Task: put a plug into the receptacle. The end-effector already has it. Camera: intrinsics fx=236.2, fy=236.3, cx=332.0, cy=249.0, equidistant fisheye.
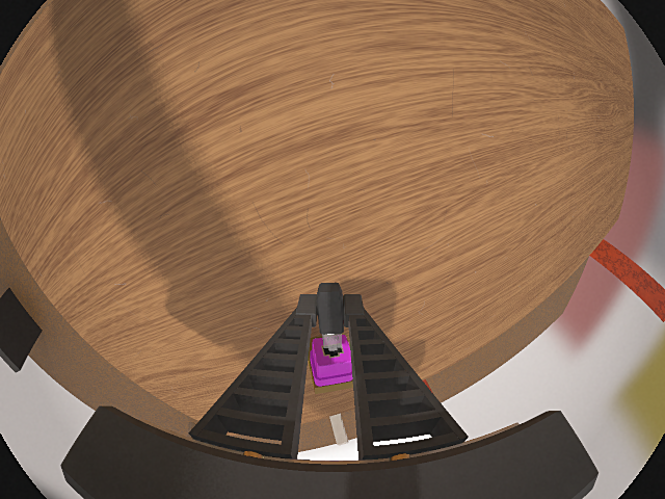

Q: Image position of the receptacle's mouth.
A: (332, 349)
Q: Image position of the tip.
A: (333, 344)
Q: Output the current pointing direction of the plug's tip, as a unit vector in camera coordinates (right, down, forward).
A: [0.05, 0.91, 0.42]
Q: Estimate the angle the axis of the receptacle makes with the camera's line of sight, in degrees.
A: 36 degrees
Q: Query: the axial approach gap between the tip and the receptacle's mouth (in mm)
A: 11.0 mm
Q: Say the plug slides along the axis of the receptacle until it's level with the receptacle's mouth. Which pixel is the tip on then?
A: (332, 354)
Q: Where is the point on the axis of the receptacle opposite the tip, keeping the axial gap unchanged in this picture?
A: (333, 339)
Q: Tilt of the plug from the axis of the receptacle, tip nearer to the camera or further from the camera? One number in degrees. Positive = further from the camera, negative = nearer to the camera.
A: -5
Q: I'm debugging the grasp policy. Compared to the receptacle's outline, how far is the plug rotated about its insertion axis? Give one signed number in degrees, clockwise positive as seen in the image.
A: 13°
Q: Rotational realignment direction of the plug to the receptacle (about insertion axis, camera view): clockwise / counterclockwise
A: counterclockwise
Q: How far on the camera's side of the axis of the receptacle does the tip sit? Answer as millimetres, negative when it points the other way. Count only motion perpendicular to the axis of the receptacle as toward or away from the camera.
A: 3.8
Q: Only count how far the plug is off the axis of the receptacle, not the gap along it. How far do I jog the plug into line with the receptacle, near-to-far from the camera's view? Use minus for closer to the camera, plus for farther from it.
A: +3.8 mm
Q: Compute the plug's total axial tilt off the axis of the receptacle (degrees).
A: 7 degrees
